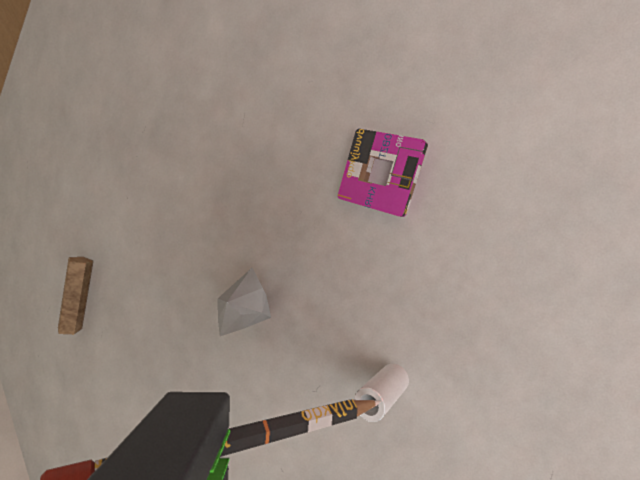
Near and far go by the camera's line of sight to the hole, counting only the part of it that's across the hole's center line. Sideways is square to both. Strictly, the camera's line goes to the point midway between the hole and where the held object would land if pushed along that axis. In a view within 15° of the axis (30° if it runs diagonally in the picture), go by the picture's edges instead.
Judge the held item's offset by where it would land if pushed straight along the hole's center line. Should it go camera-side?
No.
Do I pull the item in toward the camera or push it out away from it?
Push it out away from the camera, 6.3 mm.
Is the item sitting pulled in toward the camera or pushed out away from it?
Pulled in toward the camera, 6.3 mm.
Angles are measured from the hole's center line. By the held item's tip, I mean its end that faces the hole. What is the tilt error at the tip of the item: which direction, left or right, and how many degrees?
Right, 22°
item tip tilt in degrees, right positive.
22
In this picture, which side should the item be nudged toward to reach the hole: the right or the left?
It should be nudged toward the left.
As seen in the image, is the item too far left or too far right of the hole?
Too far right
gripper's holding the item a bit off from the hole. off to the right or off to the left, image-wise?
to the right
